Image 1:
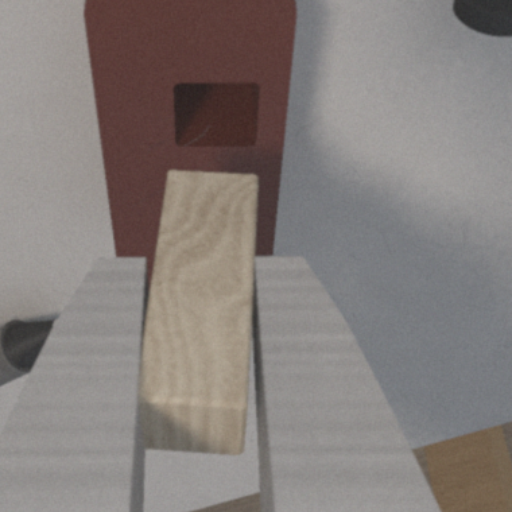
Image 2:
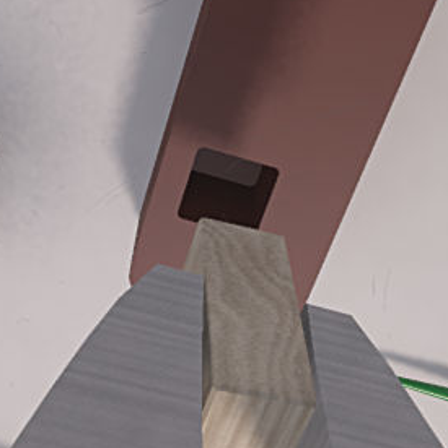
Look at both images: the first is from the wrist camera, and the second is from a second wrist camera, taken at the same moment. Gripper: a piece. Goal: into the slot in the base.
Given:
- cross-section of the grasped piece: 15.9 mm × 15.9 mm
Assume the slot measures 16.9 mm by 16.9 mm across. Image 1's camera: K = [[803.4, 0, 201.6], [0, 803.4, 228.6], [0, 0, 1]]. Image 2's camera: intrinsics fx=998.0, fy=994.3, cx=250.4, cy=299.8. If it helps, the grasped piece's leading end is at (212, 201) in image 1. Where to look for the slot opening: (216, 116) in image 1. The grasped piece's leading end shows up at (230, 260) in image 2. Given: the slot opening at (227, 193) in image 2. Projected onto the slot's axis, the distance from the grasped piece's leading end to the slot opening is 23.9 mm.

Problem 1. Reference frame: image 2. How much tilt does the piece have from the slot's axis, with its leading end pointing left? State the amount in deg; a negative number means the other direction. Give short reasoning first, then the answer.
Leading end at (230, 260)
30 mm back along its center line: (242, 367)
If it were straight, that would be at (226, 364)
The difference has a component of 16.1 px right
At about 6.39 px/mm, that's 16.1 / 6.39 = 2.5 mm
Its rear end leans asin(2.5 / 30) = 5° that way, so its leading end points left
Final answer: 5

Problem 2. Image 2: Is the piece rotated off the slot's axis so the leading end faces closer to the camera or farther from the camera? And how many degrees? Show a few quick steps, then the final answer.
Leading end at (230, 260)
30 mm back along its center line: (242, 367)
If it were straight, that would be at (226, 364)
The difference has a component of 3.1 px farther from the camera
At about 4.98 px/mm, that's 3.1 / 4.98 = 0.6 mm
Its rear end leans asin(0.6 / 30) = 1° that way, so its leading end points closer to the camera
Final answer: Closer, 1 degree

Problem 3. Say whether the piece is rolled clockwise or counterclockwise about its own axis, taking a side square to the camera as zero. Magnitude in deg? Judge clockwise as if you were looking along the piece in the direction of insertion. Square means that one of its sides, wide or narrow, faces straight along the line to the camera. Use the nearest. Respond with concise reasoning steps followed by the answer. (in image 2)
Across its leading end, its midline runs from (191, 252) to (268, 269)
Square to the camera, that would run from (190, 265) to (269, 256)
So it's rolled about 23° clockwise
Final answer: Clockwise, 23 degrees

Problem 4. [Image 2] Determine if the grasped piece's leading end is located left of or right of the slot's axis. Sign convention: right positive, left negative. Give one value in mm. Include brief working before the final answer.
Leading end at (230, 260), slot at (227, 193)
Gap along the axis ≈ 23.9 mm
Pushed straight in, it lands at (232, 196)
Its miss has a component of 4.6 px right
Scale that way ≈ 4.99 px/mm
Offset = 4.6 / 4.99 = 0.9 mm
Final answer: 0.9
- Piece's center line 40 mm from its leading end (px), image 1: (194, 396)
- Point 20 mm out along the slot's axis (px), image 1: (218, 187)
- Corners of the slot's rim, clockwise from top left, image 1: (173, 83), (260, 82), (256, 146), (175, 147)
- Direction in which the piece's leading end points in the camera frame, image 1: [0.08, -0.75, 0.65]
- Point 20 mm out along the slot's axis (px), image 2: (225, 246)
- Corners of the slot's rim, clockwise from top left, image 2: (198, 145), (281, 169), (254, 238), (175, 217)
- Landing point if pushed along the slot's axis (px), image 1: (210, 114)

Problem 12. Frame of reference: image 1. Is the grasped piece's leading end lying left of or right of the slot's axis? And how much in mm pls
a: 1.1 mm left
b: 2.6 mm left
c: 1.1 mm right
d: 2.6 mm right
a

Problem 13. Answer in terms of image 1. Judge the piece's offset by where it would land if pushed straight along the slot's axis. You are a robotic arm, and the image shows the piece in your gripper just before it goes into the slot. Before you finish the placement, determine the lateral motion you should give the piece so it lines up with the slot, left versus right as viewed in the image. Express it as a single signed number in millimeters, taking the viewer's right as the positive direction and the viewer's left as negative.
+1.1 mm

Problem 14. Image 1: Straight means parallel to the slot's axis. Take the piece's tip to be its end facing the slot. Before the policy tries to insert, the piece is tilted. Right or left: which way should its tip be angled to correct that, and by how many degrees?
Left, 5 degrees
